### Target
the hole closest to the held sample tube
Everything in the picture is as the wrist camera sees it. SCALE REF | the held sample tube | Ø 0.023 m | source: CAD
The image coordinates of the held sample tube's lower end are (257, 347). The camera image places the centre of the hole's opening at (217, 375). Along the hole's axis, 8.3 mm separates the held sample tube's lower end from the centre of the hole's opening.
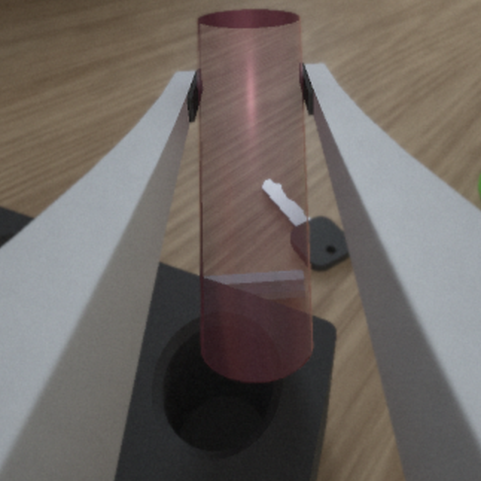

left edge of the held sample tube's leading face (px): (206, 351)

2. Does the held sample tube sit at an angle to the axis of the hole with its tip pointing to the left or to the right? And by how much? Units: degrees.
0.7 degrees left
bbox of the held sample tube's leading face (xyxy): [206, 320, 307, 382]
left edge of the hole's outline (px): (161, 379)

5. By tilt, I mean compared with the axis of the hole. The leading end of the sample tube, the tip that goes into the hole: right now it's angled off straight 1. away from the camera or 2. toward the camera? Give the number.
2

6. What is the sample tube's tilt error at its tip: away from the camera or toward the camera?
The tip is off by 28.8° toward the camera.
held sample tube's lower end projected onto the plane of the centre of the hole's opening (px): (257, 372)
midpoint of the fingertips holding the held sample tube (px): (250, 76)
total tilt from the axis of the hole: 28.8 degrees
